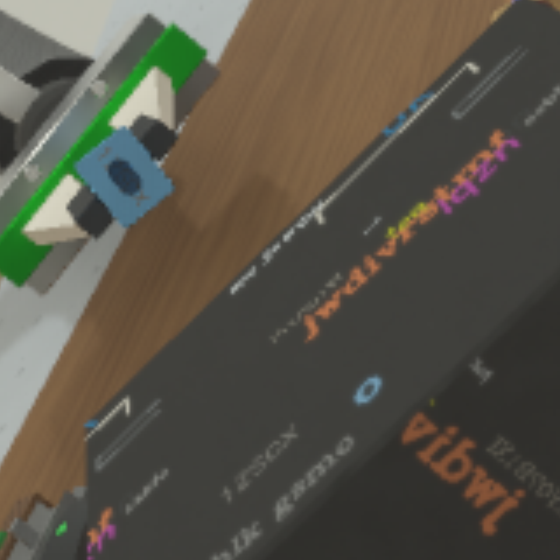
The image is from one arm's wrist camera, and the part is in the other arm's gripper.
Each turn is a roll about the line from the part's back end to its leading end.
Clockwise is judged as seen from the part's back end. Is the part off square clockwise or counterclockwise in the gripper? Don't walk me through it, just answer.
Counterclockwise
